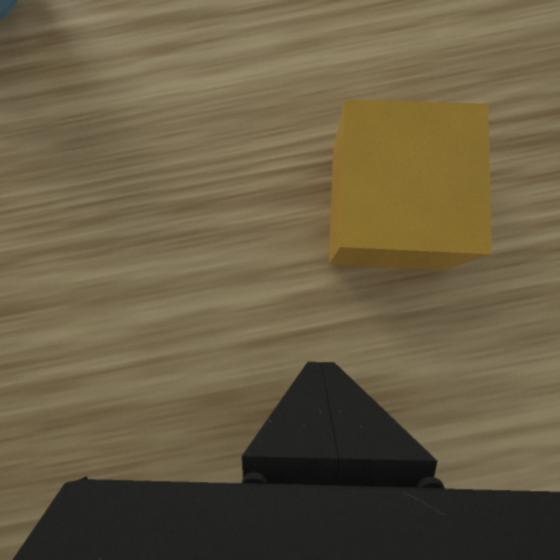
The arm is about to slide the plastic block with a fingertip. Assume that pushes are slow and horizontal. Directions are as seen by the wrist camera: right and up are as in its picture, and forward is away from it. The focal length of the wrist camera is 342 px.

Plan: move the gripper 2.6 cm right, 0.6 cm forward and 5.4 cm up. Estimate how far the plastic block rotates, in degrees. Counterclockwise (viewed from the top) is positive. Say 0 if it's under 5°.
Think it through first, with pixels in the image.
The push goes from [320, 376] to [390, 222].
In the image, it goes mostly up.
The center of mass is at [400, 192].
The push's line passes through the center of mass.
Pushing up, through the center of mass, slides it with almost no turn.
Answer: 0

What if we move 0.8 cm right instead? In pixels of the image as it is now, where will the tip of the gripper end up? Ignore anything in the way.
[344, 376]

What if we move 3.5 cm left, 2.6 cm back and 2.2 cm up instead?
[198, 322]
